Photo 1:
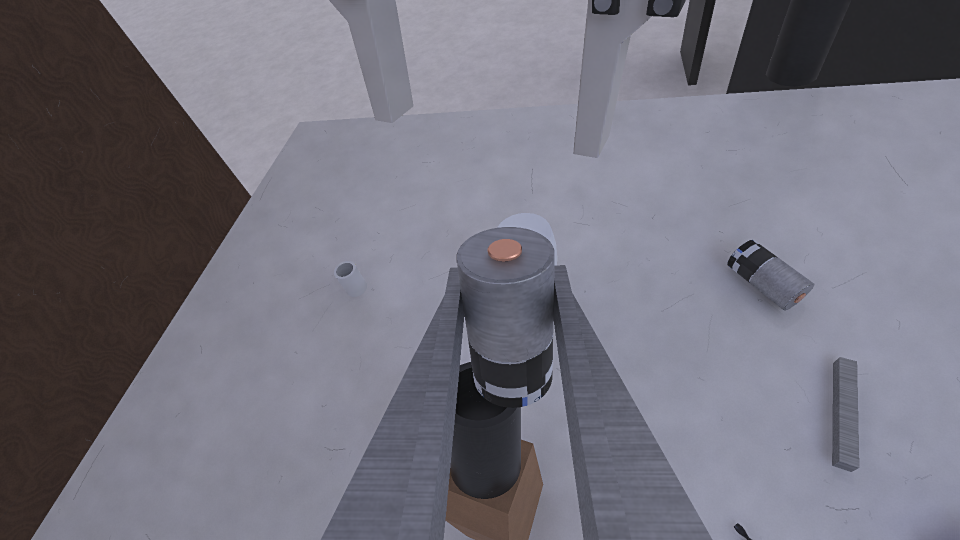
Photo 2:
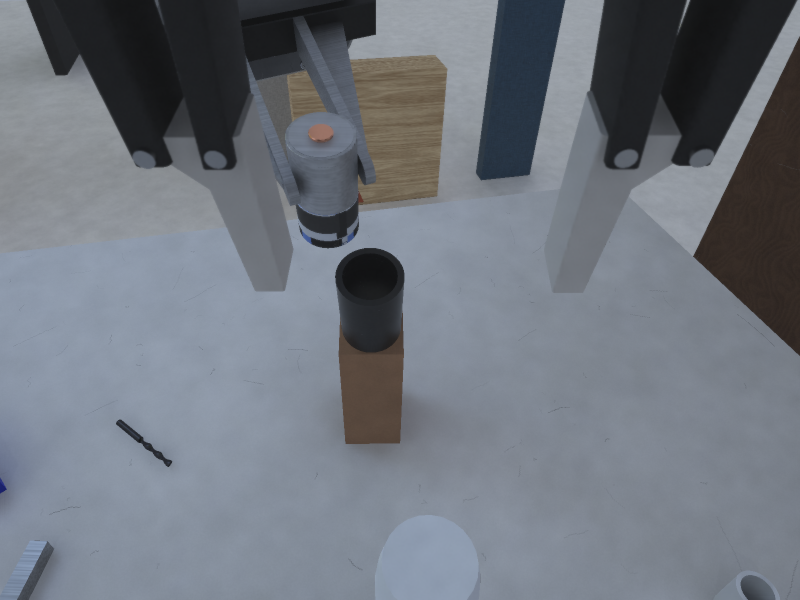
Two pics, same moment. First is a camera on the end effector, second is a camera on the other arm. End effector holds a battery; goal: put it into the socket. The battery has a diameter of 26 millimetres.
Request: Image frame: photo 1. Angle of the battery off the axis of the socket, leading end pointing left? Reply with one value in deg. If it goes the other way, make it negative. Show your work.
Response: Leading end at [512, 375]
50 mm back along its center line: [504, 251]
If it were straight, that would be at [511, 248]
The difference has a component of 6.4 px left
At about 3.77 px/mm, that's 6.4 / 3.77 = 1.7 mm
Its rear end leans asin(1.7 / 50) = 2° that way, so its leading end points right
Answer: -2
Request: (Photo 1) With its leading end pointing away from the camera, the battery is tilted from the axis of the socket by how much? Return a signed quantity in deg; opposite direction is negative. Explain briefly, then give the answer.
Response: If it were straight, the battery would be seen about 41° from end-on
It's seen about 39° from end-on
Its rear end leans 41 - 39 = 2° towards the camera, so its leading end points away from the camera
Answer: 2
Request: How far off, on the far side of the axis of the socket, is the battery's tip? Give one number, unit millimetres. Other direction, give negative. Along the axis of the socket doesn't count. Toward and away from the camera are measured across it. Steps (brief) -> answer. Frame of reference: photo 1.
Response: Photo 1: leading end at [512, 375], socket at [479, 391]
Photo 2: leading end at [329, 225], socket at [370, 276]
Let g be the gap along the axis, d the offset away from photo 1's camera, and s the offset to the right in photo 1
s ≈ 12.4 mm
In photo 1 it looks 4.4 mm out along the axis: 0.63 g + 0.77 d - 0.04 s = 4.4
In photo 2 it looks 22.6 mm out along the axis: 0.55 g - 0.78 d - 0.31 s = 22.6
Solving: g = 26.4 mm, d = -15.3 mm
Answer: -15.3
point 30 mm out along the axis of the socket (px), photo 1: [474, 336]
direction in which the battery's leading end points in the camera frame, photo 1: [0.09, 0.79, 0.60]
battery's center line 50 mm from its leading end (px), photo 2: [321, 134]
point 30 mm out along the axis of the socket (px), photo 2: [368, 237]
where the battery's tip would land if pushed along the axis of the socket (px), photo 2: [333, 260]
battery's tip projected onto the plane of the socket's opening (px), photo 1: [513, 424]
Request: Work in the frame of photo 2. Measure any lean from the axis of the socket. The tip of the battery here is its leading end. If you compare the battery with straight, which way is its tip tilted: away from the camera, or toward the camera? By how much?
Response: Toward the camera, 2 degrees
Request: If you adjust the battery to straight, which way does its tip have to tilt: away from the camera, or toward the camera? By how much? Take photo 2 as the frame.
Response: Away from the camera, 2 degrees
